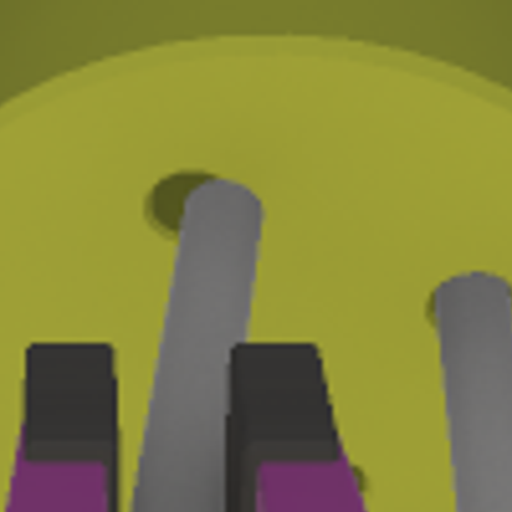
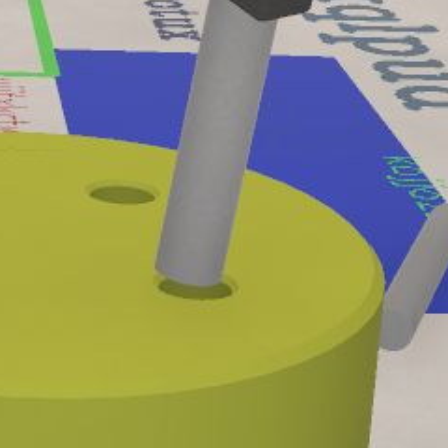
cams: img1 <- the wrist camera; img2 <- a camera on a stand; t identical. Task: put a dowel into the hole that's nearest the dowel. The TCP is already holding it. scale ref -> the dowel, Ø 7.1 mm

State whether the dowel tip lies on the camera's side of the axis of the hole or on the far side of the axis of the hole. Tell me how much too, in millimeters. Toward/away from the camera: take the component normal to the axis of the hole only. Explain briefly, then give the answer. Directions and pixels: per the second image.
The second image: leading end at [187, 271], hole at [195, 283]
The first image: leading end at [223, 212], hole at [192, 208]
Let g be the gap along the axis, d the offset away from the second image's camera, and s the offset to the right in the second image
s ≈ -0.9 mm
In the second image it looks 1.1 mm out along the axis: 0.93 g + 0.37 d = 1.1
In the first image it looks 2.8 mm across the axis (right is positive): -0.68 d - 0.73 s = 2.8
Solving: g = 2.4 mm, d = -3.2 mm
Answer: Camera's side, 3.2 mm
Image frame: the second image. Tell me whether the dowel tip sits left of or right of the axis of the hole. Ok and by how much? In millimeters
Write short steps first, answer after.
Leading end at [187, 271], hole at [195, 283]
Gap along the axis ≈ 2.5 mm
Pushed straight in, it lands at [186, 294]
Its miss has a component of 8.4 px left
Scale that way ≈ 9.57 px/mm
Offset = 8.4 / 9.57 = 0.9 mm
Answer: Left, 0.9 mm
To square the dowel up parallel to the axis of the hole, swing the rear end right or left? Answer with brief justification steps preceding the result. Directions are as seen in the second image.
Leading end at [187, 271]
20 mm back along its center line: [226, 90]
If it were straight, that would be at [201, 87]
The difference has a component of 25.4 px right
At about 9.95 px/mm, that's 25.4 / 9.95 = 2.6 mm
Its rear end leans asin(2.6 / 20) = 7° that way, so its leading end points left
Answer: Left
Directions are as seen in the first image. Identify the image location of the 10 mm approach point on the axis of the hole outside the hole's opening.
[191, 283]
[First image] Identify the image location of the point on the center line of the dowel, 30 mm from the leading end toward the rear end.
[188, 436]
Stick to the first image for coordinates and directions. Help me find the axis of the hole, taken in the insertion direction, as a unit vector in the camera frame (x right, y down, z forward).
[0.06, -0.70, 0.71]
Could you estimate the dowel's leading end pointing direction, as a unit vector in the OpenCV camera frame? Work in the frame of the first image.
[0.16, -0.63, 0.76]
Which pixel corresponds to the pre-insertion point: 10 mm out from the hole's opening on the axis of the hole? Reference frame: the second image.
[202, 194]
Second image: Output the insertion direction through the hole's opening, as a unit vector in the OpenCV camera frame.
[-0.04, 0.96, 0.27]
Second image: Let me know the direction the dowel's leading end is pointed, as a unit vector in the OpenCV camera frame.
[-0.17, 0.94, 0.28]
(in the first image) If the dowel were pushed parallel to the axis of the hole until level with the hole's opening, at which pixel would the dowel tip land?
[223, 194]
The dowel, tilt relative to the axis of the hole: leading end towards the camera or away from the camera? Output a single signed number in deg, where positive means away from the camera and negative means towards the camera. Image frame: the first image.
5
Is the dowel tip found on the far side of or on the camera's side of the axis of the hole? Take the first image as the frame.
Camera's side
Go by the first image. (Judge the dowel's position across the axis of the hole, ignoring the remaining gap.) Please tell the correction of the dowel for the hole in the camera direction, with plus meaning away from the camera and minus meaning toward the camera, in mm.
+1.7 mm
